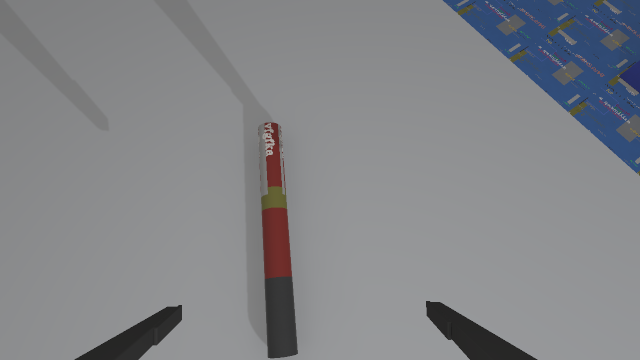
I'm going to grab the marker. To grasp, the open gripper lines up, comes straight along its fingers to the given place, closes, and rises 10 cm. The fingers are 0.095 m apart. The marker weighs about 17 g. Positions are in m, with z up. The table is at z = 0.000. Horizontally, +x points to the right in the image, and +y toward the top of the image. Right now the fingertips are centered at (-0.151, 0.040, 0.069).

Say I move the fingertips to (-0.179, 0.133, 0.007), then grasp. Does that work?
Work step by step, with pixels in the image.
Open fingertips: (196, 159) and (339, 158)
Their height above the table: 0.007 m
Way in: clear.
The fingers overlap it by 0.010 m from their tips.
Width at the pads: 0.015 m
Once gripped, the pads press on it about 5° from head-on.
Weight: about 17 g
Center of mass: (275, 228)
The pads can hold that.
Answer: Yes

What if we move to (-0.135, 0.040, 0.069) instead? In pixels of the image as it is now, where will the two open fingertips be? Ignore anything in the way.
(223, 312) and (465, 308)

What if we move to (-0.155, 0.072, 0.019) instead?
(216, 251) and (384, 248)

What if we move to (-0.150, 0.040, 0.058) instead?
(195, 311) and (421, 307)

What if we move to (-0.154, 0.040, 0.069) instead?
(175, 312) and (419, 308)

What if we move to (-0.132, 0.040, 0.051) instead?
(241, 311) and (456, 307)

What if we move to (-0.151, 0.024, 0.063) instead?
(182, 357) and (427, 352)

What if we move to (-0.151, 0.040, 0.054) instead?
(196, 311) and (415, 307)
